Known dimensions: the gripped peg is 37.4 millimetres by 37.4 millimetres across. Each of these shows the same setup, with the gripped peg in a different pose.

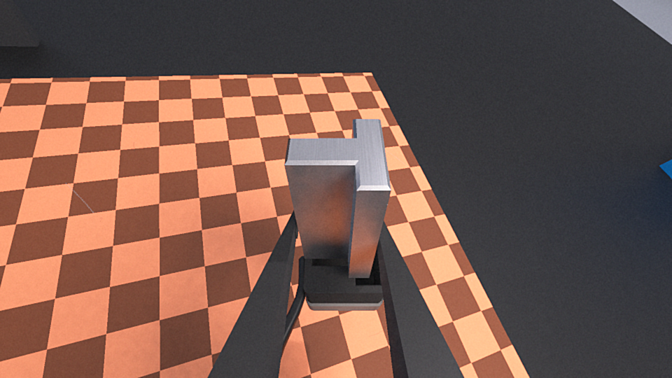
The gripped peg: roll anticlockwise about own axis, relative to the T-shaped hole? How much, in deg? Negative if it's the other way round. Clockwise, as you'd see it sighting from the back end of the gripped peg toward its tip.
0

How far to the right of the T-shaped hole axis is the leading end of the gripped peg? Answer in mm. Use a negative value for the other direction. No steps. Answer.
-5.7

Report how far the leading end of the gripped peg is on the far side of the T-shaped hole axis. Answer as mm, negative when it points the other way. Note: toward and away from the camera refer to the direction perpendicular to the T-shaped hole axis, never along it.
0.9

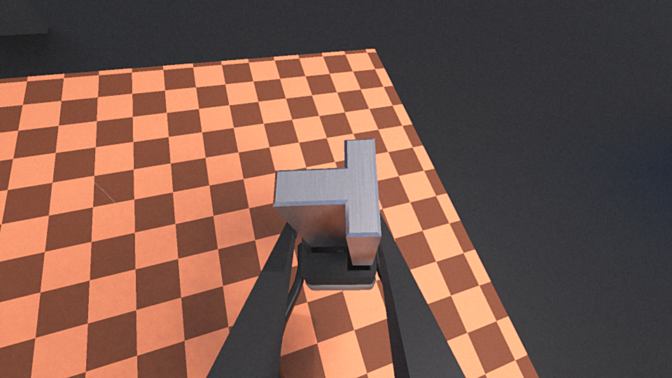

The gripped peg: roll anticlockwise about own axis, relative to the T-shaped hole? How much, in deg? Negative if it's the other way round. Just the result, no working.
0

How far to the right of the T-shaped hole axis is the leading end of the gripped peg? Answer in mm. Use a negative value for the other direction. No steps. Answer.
2.3

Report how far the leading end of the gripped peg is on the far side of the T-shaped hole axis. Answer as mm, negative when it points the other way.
-1.2

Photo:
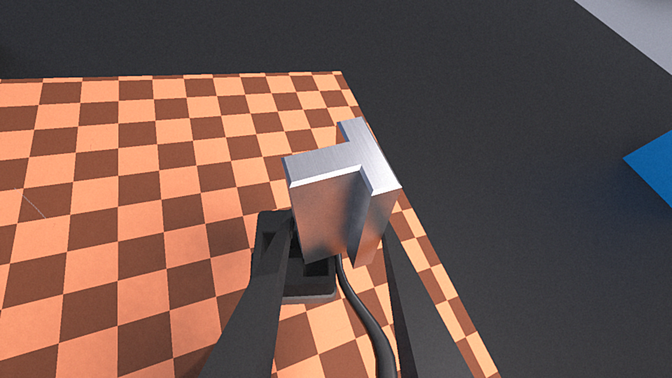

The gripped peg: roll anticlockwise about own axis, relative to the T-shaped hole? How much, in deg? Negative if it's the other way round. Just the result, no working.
16

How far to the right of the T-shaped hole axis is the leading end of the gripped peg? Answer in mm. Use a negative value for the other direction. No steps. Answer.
22.8

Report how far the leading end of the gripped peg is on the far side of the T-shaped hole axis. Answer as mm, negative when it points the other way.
-4.1
